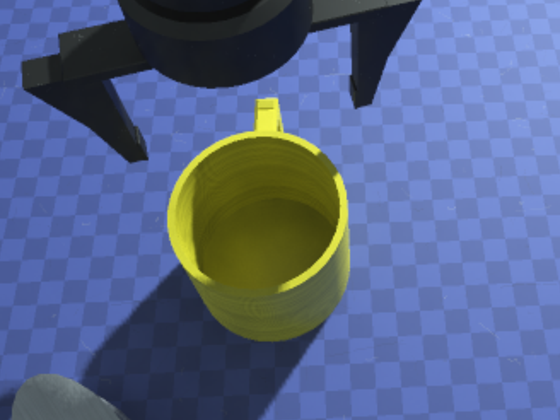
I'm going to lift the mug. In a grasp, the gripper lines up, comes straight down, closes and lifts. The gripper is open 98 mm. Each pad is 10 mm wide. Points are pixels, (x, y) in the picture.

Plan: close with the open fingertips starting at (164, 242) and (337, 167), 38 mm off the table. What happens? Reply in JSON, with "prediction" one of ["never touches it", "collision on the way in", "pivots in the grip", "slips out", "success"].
{"prediction": "success"}
